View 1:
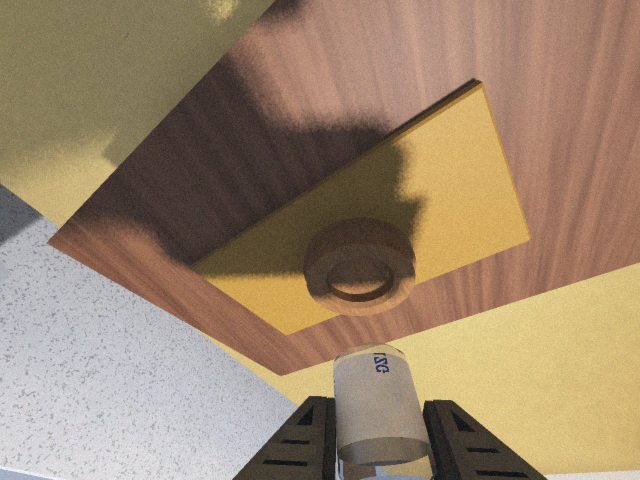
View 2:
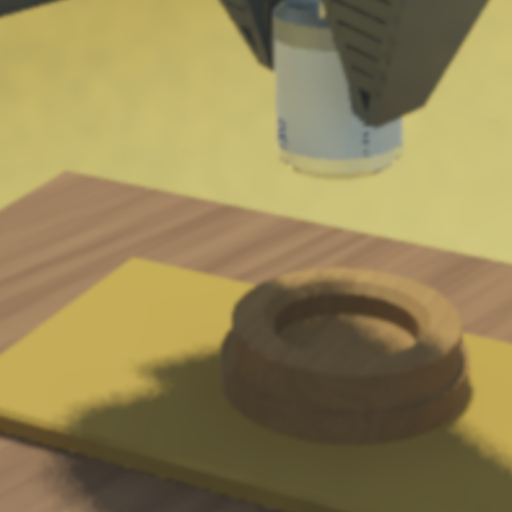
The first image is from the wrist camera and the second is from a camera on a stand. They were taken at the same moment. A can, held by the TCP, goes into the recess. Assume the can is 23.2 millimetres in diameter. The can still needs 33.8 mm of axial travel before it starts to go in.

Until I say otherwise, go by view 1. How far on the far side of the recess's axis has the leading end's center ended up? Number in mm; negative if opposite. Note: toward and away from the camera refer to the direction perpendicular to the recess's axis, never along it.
-3.6
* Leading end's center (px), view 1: (368, 358)
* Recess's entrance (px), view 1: (360, 284)
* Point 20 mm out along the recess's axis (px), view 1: (364, 326)
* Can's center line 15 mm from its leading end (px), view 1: (376, 410)
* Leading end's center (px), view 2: (339, 161)
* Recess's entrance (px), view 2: (347, 317)
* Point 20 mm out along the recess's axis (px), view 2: (351, 224)
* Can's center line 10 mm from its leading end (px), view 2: (339, 110)
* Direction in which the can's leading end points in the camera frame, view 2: [0.01, 0.91, 0.41]
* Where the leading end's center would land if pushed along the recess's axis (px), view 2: (332, 321)
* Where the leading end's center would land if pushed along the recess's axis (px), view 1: (359, 279)
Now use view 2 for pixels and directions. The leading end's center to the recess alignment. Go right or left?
Right
